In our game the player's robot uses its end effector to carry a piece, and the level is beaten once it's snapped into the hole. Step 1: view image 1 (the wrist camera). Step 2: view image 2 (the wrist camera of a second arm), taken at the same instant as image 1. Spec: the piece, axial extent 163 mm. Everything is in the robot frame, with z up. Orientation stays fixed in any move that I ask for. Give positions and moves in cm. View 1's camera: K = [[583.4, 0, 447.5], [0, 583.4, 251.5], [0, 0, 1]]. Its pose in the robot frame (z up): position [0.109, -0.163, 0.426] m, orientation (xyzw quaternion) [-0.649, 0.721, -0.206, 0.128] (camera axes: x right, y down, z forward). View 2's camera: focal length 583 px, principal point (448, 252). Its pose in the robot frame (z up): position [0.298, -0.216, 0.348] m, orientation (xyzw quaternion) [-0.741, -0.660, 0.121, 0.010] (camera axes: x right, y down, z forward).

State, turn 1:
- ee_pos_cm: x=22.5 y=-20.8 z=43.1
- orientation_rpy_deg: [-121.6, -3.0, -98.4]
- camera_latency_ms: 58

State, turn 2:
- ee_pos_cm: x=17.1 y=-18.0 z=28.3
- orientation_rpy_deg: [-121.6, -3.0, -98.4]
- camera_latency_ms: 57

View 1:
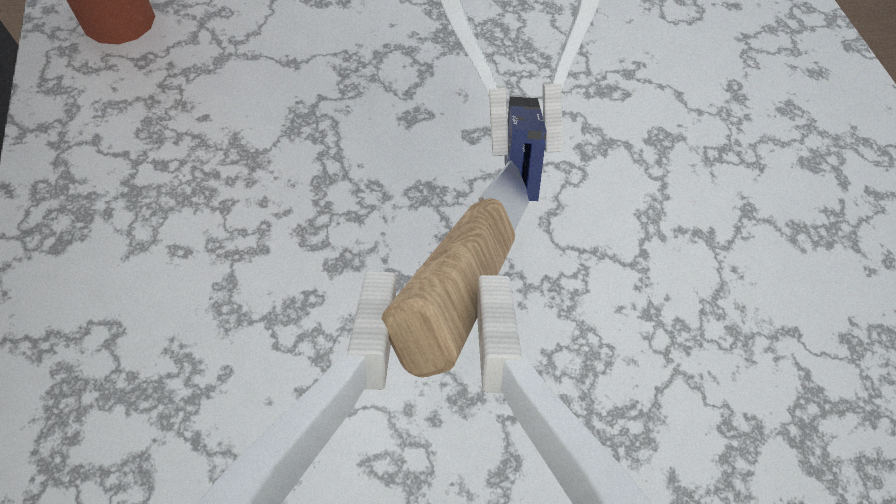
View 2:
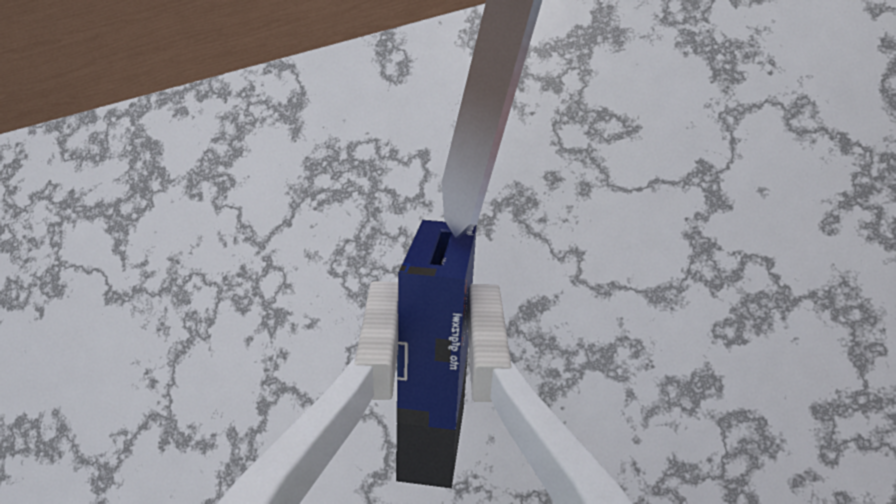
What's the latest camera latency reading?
57 ms

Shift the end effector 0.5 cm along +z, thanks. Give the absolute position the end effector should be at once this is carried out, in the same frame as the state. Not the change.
x=17.1 y=-18.0 z=28.8

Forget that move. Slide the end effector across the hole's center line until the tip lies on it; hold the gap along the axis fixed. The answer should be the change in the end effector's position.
x=0.2 y=-0.2 z=0.4
